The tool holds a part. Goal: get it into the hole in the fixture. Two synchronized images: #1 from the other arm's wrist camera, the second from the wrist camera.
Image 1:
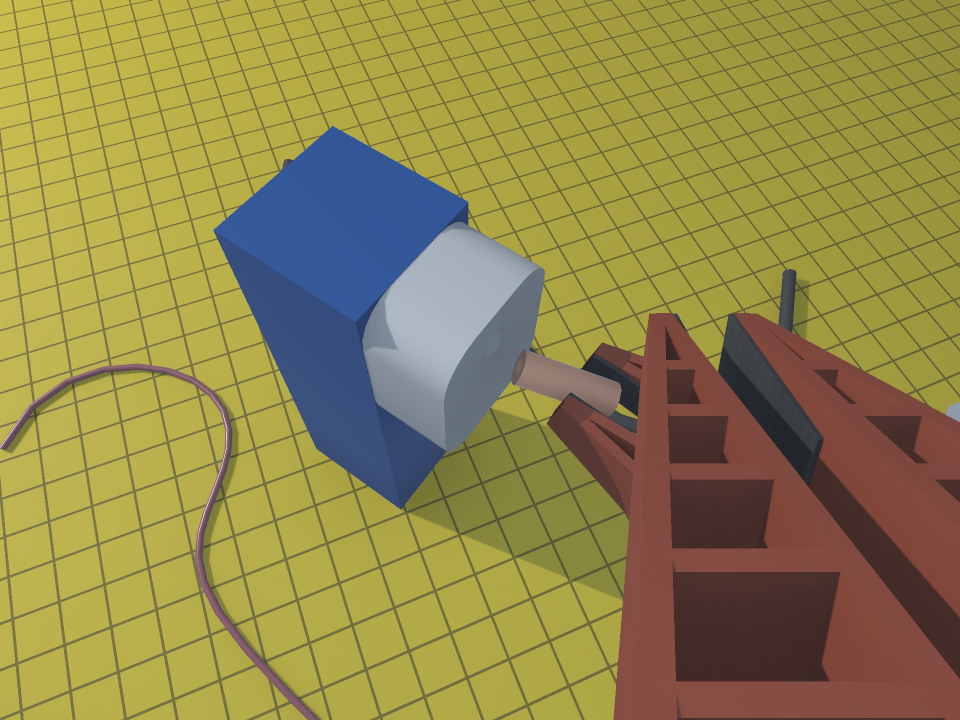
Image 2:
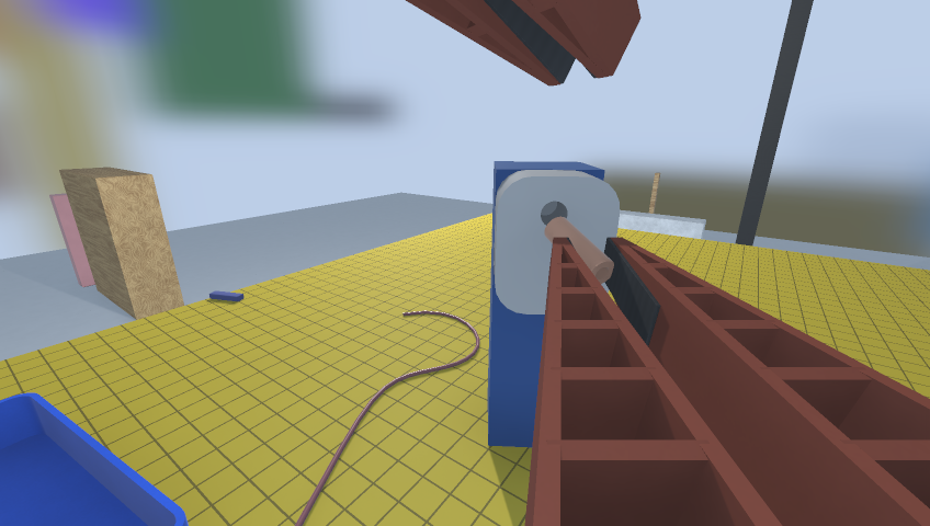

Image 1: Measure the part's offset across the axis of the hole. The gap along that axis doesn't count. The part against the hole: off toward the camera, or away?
away

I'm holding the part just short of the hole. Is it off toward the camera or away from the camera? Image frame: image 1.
It's off away from the camera.

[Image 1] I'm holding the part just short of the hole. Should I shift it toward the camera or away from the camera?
I should shift it toward the camera.

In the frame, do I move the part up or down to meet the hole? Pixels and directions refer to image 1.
up

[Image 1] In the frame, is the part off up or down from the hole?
down

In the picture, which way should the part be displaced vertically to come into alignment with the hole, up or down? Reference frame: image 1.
Up

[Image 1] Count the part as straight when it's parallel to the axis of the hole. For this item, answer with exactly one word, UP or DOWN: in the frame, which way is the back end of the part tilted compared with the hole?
UP

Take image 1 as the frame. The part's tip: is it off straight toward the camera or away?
Toward, by 27°.

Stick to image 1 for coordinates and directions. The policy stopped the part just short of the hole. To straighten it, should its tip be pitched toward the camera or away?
Its tip should be pitched away from the camera.
